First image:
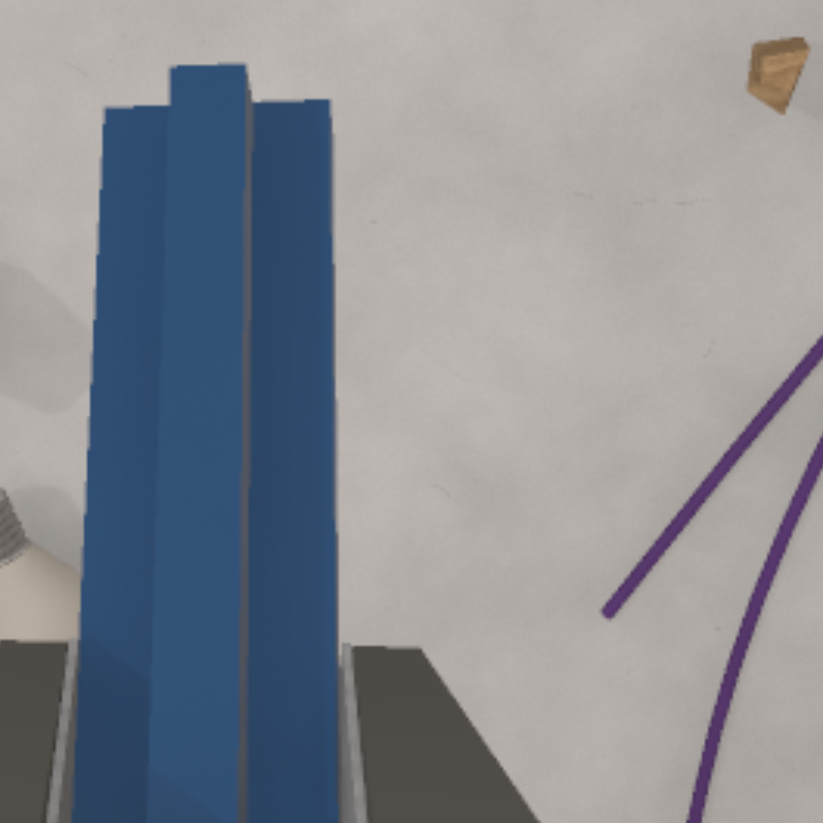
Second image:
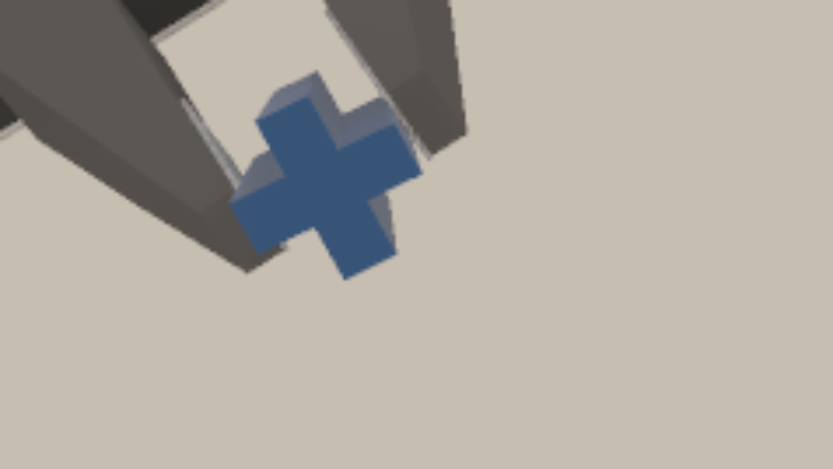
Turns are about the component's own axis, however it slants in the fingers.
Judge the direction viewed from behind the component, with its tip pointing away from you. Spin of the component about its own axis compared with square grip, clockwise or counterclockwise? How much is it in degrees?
Counterclockwise, 6.3°

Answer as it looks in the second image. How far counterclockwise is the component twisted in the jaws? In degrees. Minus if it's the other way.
-6.3
